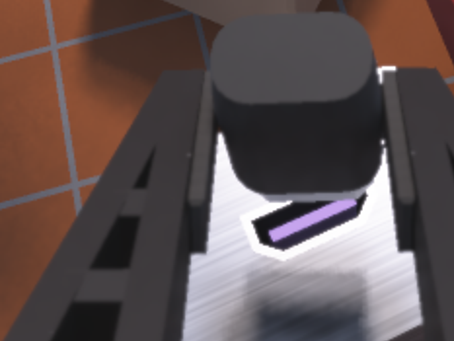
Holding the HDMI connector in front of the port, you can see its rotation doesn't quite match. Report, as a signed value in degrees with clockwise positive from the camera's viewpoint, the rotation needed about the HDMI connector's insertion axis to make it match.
-23 degrees

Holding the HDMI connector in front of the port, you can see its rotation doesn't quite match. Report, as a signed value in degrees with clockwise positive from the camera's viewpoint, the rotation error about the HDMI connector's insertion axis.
+23 degrees

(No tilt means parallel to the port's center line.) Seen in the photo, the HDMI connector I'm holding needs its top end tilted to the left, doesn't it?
No

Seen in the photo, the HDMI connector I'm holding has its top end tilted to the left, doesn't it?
Yes

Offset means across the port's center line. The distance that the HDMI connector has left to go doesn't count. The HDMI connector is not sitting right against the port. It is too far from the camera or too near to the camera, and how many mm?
Too near to the camera, by 0.8 mm.

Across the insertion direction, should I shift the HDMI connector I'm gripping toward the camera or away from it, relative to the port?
I should shift it away from the camera.

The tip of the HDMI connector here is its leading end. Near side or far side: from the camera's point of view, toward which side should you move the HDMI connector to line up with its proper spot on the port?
Far side
